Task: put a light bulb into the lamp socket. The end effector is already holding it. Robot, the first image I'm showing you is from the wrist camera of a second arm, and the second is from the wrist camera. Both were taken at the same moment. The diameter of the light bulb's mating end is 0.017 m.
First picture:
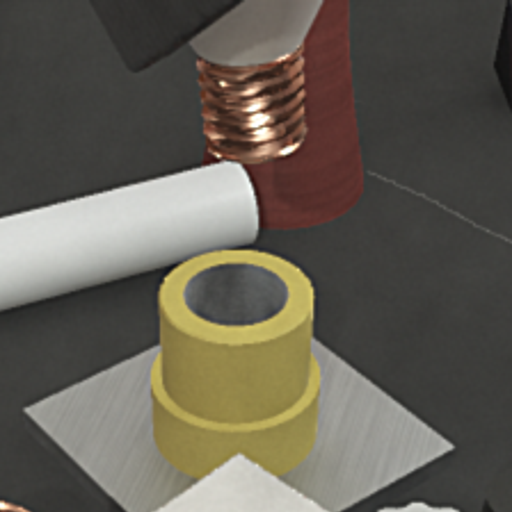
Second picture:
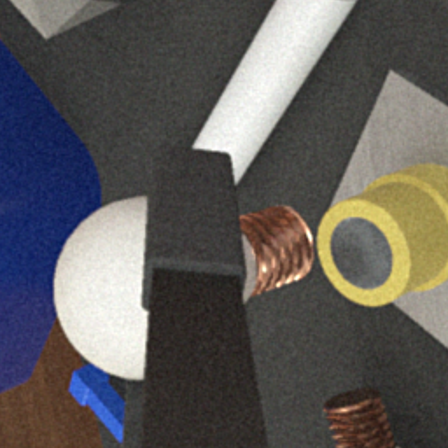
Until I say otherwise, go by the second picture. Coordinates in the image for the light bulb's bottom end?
(288, 241)
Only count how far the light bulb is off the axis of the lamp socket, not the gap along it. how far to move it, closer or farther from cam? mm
farther, 4 mm
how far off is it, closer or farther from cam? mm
closer, 4 mm
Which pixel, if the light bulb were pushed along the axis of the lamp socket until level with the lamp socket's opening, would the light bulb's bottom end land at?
(355, 214)
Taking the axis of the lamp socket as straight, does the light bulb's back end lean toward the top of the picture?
Yes
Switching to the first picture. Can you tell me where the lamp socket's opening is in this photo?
(236, 293)
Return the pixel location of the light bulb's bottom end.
(255, 140)
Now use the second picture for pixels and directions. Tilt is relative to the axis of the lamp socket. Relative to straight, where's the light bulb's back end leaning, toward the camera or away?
It's leaning away from the camera.
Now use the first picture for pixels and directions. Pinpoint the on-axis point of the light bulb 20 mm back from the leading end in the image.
(247, 22)
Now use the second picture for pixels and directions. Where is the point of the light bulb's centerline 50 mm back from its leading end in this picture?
(91, 305)
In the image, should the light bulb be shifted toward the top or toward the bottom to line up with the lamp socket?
Toward the bottom
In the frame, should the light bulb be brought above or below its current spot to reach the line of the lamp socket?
Below
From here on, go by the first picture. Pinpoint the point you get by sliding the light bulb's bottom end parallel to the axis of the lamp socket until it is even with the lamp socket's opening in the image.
(253, 262)
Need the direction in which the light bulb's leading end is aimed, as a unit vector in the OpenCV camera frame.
[0.11, 0.73, 0.68]
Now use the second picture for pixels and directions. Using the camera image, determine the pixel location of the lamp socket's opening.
(360, 253)
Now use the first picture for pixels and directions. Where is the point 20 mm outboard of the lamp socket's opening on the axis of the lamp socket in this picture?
(236, 193)
